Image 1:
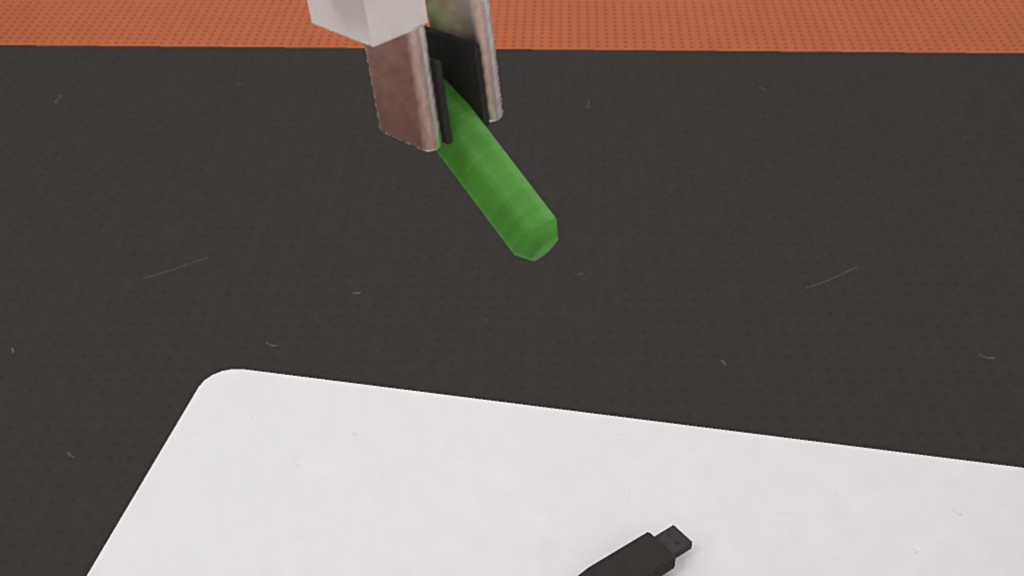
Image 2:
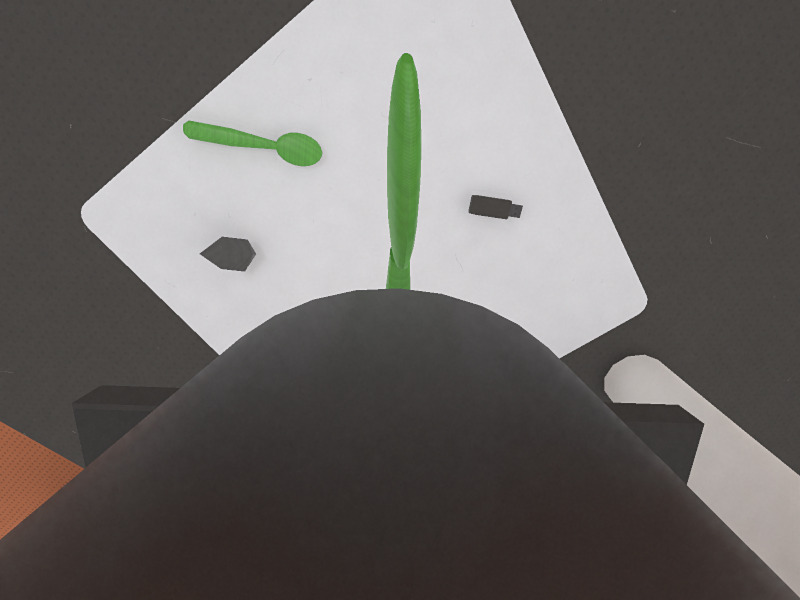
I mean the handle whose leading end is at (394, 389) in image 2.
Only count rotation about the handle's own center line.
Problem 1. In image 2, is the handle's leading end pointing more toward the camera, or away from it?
away

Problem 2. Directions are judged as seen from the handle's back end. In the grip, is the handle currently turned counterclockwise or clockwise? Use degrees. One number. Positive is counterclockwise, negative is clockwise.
5

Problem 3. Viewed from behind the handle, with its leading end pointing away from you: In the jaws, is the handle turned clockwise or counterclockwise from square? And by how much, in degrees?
counterclockwise, 5 deg

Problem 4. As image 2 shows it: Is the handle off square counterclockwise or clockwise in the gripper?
counterclockwise
